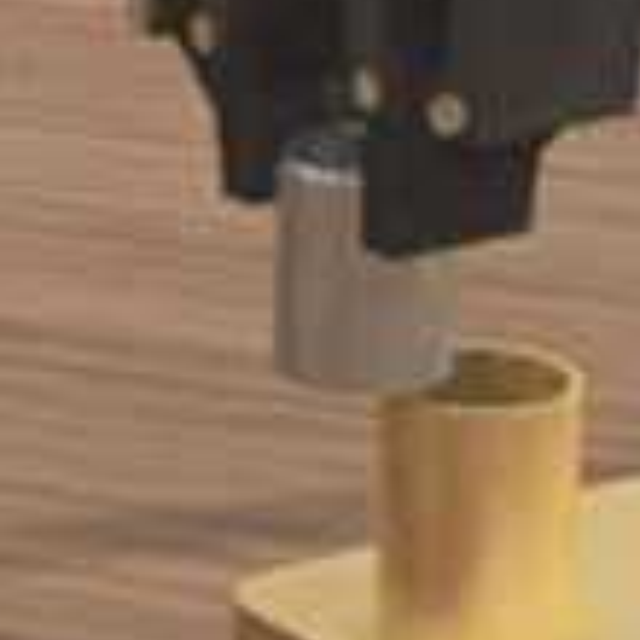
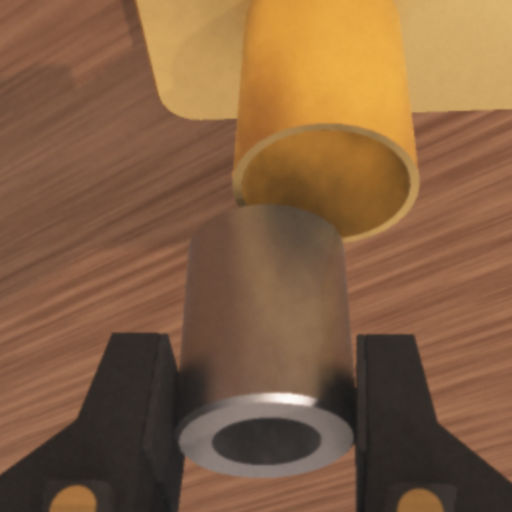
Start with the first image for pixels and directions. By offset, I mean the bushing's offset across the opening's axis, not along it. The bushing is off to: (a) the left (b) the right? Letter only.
a
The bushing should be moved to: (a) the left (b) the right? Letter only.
b
